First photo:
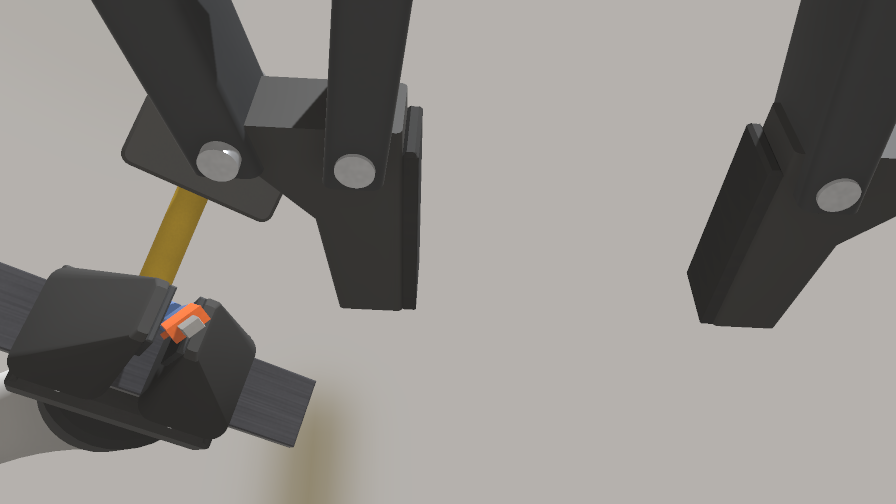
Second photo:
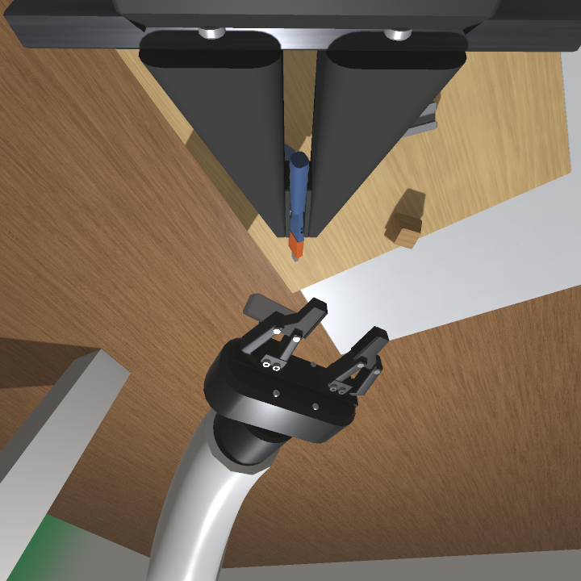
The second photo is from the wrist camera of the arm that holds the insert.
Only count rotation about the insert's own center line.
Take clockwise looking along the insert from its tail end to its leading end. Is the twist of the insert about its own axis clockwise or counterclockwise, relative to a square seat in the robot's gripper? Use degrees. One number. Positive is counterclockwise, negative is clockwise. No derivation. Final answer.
30
